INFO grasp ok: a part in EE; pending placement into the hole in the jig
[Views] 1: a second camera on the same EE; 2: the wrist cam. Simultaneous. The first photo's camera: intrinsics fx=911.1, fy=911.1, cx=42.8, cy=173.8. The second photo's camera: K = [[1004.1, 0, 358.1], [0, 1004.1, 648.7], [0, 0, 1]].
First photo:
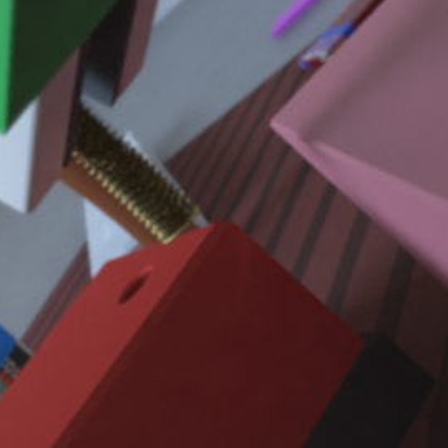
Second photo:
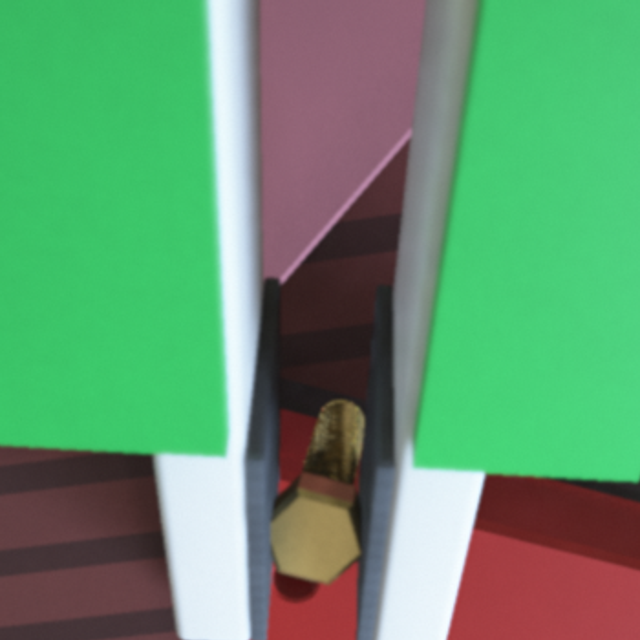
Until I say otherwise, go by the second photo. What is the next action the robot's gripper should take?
Tilt the part's tail end 3 deg right, pivoting on its tip. Shift the part 4.1 mm left and 26.3 mm away from the camera. Then push it straight in.
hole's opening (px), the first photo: (135, 285)
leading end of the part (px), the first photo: (182, 226)
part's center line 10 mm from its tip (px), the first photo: (118, 164)
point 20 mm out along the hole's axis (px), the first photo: (29, 190)
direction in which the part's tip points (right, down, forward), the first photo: [0.72, 0.70, 0.03]
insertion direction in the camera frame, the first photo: [0.74, 0.66, 0.08]
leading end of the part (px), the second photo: (341, 422)
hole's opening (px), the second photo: (294, 580)
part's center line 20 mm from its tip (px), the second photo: (326, 485)
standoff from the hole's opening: 6.3 mm
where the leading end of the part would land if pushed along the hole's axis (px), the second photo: (342, 406)
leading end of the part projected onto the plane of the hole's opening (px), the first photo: (222, 263)
